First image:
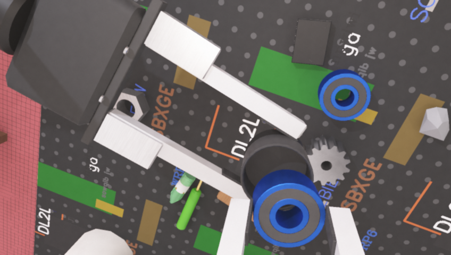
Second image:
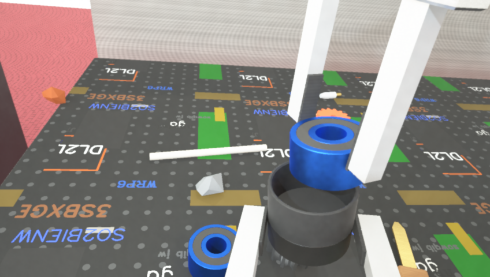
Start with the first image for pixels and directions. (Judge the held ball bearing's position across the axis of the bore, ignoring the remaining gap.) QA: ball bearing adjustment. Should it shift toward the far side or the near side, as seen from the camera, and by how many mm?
Near side, 14.0 mm
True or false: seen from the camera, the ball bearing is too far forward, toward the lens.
False
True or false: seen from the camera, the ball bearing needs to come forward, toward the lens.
True
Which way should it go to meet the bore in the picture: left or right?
Left
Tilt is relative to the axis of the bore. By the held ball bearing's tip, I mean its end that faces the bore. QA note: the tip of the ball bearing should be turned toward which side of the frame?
Right
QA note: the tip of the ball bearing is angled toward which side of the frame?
Left
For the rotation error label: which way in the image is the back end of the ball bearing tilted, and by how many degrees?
Right, 3°
